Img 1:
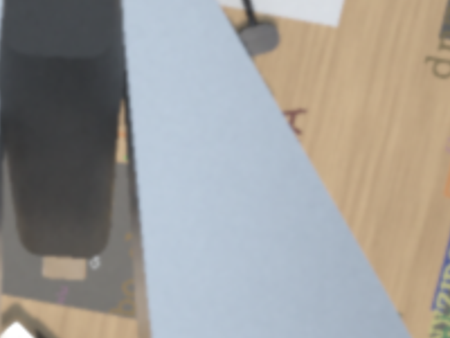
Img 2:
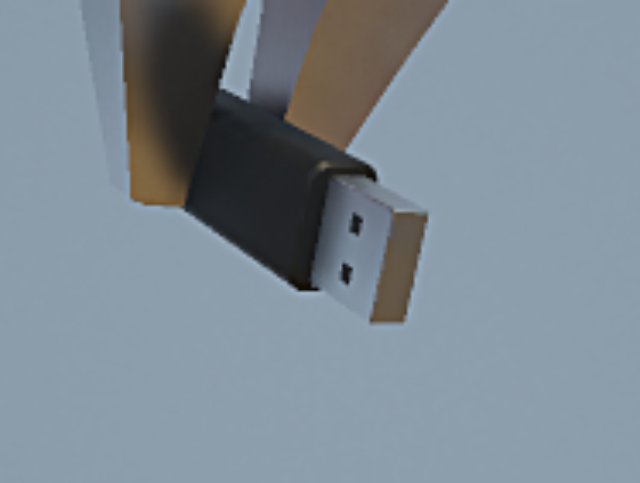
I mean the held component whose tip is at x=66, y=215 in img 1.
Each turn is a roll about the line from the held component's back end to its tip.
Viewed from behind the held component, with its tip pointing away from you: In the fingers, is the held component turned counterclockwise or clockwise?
clockwise
